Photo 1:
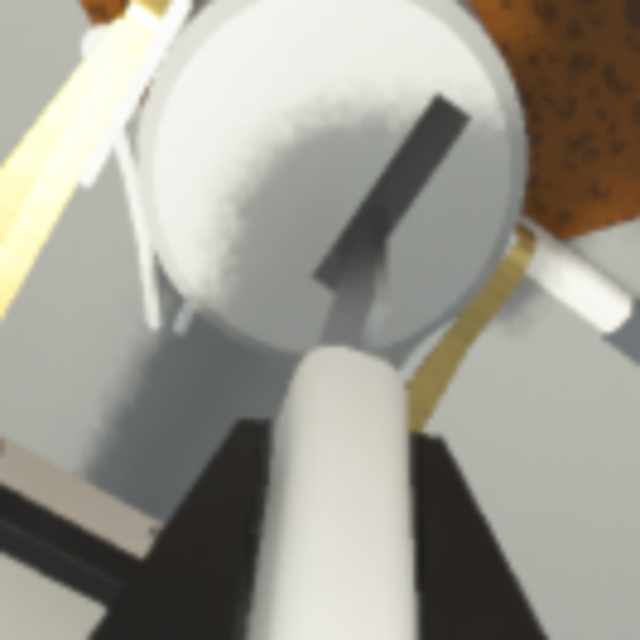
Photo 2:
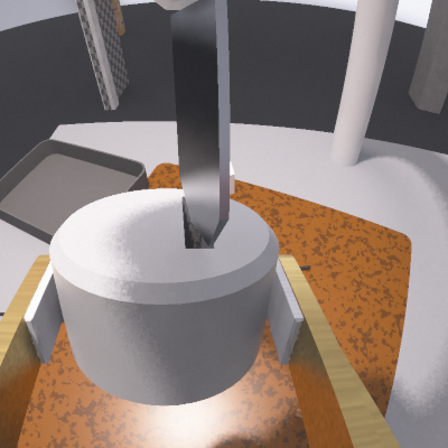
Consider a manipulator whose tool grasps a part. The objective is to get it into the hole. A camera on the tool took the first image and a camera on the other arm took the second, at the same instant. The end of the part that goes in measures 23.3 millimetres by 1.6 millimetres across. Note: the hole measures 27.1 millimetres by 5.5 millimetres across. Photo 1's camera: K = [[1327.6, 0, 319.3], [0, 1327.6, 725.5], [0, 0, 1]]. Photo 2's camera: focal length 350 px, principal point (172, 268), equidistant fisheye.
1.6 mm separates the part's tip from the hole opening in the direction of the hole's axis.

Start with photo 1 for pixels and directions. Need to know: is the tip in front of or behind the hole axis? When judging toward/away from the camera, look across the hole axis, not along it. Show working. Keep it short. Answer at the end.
Photo 1: tip at (346, 272), hole at (389, 200)
Photo 2: tip at (201, 232), hole at (195, 218)
Let g be the gap along the axis, d the offset away from photo 1's camera, and s the offset to the right in photo 1
s ≈ -6.7 mm
In photo 1 it looks 7.2 mm out along the axis: 0.3 g + 0.95 d + 0.06 s = 7.2
In photo 2 it looks -2.7 mm out along the axis: 0.91 g - 0.27 d + 0.31 s = -2.7
Solving: g = 1.5 mm, d = 7.5 mm
So: behind
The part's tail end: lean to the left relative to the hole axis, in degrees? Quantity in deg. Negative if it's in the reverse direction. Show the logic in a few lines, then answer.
Tip at (346, 272)
50 mm back along its center line: (338, 445)
If it were straight, that would be at (366, 452)
The difference has a component of 26.4 px to the left
At about 10.07 px/mm, that's 26.4 / 10.07 = 2.6 mm
Its tail end leans asin(2.6 / 50) = 3° that way, so its tip points to the right
So: 3
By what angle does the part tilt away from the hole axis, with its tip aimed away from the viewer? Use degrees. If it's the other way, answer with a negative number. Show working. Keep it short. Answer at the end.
If it were straight, the part would be seen about 20° from end-on
It's seen about 19° from end-on
Its tail end leans 20 - 19 = 1° toward the viewer, so its tip points away from the viewer
So: 1
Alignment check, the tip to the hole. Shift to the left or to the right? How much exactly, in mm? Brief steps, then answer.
Tip at (346, 272), hole at (389, 200)
Gap along the axis ≈ 1.6 mm
Pushed straight in, it lands at (346, 268)
Its miss has a component of 52.8 px to the left
Scale that way ≈ 7.85 px/mm
Offset = 52.8 / 7.85 = 6.7 mm
So: 6.7 mm right
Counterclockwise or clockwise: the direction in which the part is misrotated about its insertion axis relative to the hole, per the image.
counterclockwise
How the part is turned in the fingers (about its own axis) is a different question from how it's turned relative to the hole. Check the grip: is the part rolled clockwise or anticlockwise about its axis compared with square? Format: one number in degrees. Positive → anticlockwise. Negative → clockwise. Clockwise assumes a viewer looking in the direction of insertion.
-16
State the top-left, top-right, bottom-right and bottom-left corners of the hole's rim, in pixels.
(437, 90), (472, 117), (345, 300), (310, 277)
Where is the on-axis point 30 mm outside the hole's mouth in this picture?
(406, 287)
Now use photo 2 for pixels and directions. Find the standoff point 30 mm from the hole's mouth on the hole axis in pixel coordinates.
(199, 78)
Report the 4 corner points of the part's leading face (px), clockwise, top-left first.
(190, 221), (194, 220), (212, 245), (208, 246)
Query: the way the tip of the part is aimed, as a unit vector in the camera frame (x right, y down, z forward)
[0.05, 0.83, 0.55]
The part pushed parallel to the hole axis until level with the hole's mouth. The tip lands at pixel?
(200, 239)
